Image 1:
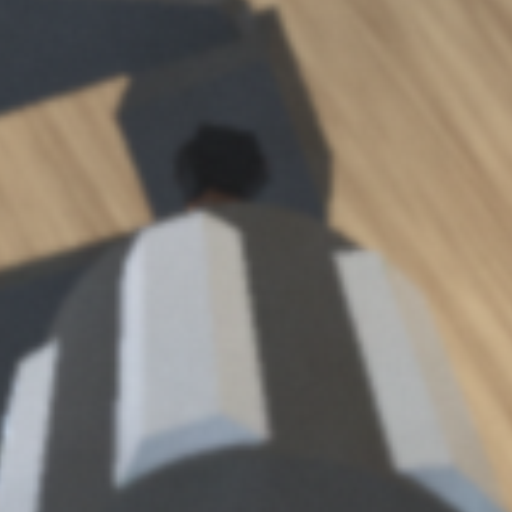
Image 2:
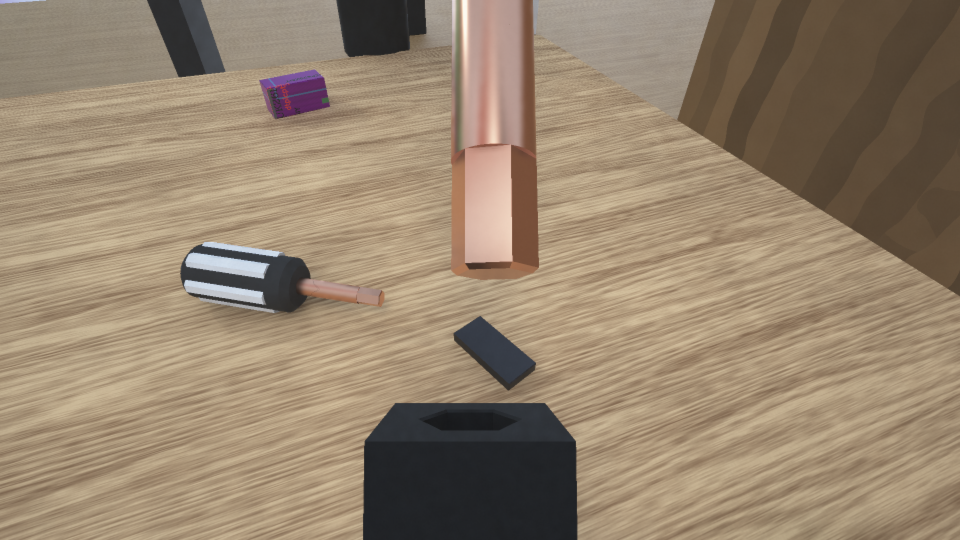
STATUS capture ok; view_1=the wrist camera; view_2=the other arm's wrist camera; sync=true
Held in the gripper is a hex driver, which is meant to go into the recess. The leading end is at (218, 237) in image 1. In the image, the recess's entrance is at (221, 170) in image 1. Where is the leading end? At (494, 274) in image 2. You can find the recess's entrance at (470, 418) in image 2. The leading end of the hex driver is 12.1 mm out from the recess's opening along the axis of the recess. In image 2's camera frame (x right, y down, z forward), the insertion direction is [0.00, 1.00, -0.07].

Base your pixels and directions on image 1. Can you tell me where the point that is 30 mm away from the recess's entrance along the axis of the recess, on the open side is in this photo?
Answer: (198, 280)
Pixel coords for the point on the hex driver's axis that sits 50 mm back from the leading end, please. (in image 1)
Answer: (242, 457)
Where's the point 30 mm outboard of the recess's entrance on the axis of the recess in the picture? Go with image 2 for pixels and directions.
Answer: (470, 71)
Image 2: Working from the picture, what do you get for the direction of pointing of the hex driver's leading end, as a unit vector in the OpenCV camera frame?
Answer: [0.00, 0.99, -0.15]
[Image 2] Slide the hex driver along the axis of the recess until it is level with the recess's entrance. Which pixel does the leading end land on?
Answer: (494, 419)
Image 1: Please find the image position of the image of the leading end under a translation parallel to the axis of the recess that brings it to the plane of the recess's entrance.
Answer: (226, 195)
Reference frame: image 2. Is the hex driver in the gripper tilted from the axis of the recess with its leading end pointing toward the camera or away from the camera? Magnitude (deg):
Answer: Toward, 5°
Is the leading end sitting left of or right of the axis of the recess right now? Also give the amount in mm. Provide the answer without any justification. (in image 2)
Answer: Right, 2 mm
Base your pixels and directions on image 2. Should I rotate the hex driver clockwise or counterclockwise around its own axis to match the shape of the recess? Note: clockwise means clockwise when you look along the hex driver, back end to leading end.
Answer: Counterclockwise
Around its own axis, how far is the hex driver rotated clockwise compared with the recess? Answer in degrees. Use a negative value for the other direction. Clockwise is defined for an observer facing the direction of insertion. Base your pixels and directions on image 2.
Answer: 11
